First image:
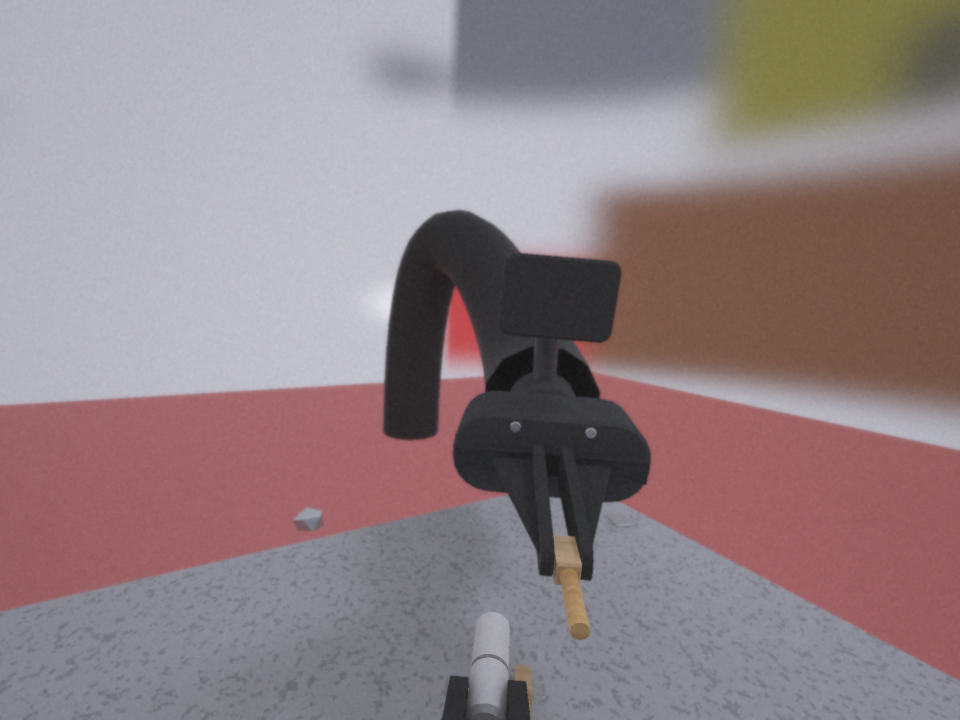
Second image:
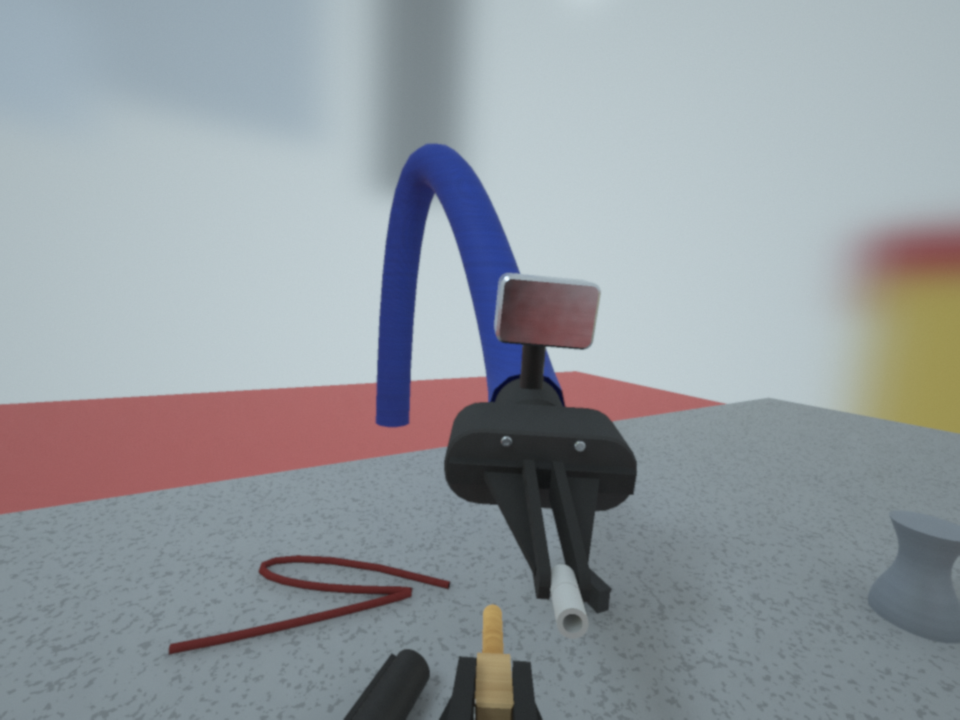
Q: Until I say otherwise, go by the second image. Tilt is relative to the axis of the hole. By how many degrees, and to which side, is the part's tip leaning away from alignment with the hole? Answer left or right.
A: 2 degrees, left
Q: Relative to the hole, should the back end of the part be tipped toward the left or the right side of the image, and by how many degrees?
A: Toward the left side, 2 degrees
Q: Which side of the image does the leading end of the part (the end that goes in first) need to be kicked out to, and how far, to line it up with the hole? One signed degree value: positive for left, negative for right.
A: -2°
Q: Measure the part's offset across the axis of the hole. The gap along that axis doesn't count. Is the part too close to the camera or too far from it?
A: Too close
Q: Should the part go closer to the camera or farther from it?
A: Farther
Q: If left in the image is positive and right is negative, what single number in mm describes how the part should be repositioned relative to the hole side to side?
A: -21 mm
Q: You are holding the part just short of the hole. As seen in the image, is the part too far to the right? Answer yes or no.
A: No
